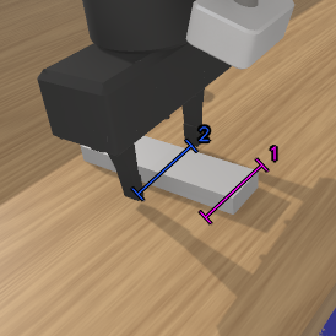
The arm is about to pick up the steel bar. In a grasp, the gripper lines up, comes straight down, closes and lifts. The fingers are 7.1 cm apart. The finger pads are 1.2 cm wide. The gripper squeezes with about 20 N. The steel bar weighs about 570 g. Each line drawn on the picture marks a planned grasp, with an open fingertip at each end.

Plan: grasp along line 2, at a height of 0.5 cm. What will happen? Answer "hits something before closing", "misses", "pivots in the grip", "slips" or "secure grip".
secure grip
